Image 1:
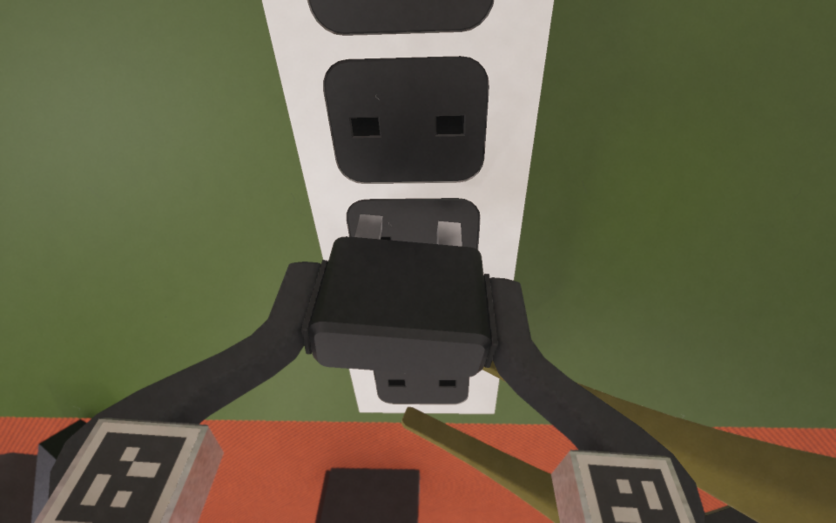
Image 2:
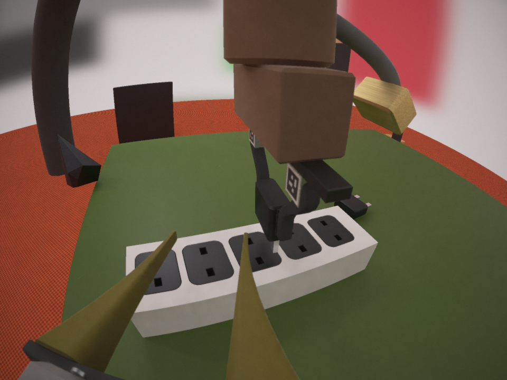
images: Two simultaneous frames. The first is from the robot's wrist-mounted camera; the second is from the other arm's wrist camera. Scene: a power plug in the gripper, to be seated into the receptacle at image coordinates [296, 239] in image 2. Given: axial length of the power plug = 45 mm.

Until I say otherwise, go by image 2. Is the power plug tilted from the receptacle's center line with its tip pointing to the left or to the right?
Right

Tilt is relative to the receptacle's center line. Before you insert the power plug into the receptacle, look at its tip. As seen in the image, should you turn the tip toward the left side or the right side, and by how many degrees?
The left side, 3 degrees
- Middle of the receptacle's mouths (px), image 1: (407,126)

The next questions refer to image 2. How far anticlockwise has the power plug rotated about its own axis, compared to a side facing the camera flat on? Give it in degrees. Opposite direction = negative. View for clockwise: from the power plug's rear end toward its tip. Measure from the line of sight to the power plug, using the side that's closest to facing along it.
+21
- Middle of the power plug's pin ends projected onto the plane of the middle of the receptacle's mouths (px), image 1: (411,210)
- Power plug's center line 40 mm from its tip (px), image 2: (272,197)
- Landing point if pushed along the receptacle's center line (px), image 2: (268,246)
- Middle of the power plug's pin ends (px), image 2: (269,240)

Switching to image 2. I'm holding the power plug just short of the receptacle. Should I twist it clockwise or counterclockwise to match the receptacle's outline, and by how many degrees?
Counterclockwise, 7 degrees.

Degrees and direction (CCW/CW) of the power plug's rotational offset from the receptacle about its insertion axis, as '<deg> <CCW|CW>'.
7 CW
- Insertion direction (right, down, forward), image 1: [0.03, -0.64, 0.77]
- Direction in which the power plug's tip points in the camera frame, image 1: [0.03, -0.69, 0.73]
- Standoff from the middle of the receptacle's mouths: 6.9 mm
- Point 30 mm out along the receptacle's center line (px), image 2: (302,210)
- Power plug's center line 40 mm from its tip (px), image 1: (400,337)
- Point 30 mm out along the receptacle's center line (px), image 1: (398,182)

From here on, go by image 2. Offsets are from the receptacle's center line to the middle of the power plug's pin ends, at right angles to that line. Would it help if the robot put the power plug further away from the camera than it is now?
Yes

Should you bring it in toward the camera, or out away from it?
Out away from it
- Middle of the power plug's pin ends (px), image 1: (410,223)

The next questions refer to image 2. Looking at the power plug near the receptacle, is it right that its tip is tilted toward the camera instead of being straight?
No

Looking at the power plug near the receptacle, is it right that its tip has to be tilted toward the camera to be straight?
Yes

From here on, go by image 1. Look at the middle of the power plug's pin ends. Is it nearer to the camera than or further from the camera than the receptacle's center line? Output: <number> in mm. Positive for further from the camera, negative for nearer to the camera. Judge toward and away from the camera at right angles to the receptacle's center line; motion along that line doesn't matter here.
+25.0

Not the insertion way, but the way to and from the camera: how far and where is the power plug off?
25.0 mm too far from the camera
